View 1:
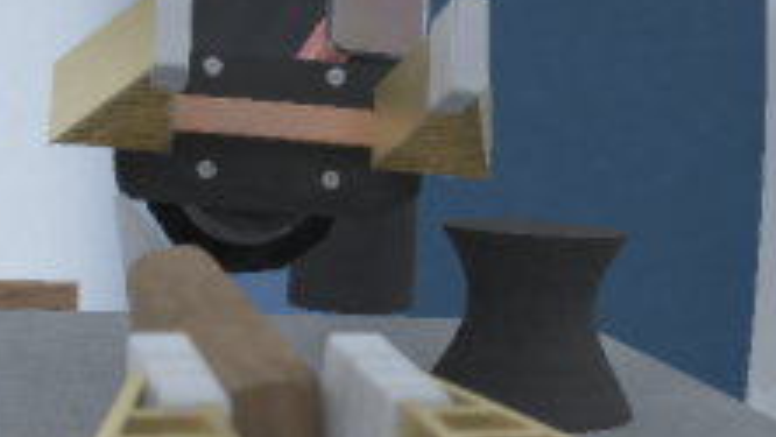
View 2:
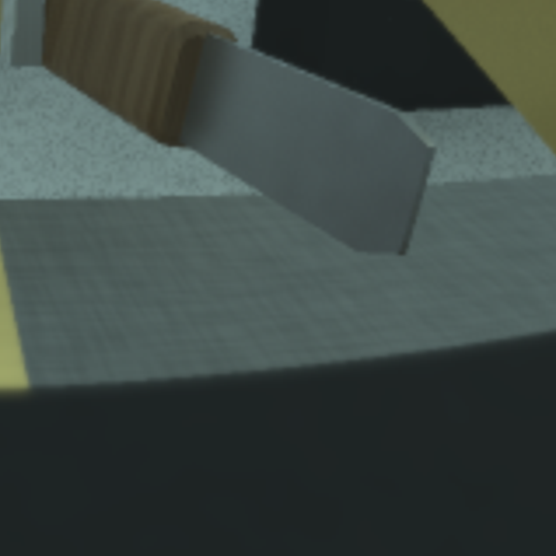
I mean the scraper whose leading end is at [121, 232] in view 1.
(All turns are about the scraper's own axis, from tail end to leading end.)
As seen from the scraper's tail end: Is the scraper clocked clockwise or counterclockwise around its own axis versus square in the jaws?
Counterclockwise
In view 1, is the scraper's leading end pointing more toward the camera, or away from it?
Away
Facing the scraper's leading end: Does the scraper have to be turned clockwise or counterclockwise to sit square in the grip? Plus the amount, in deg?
Counterclockwise, 11°
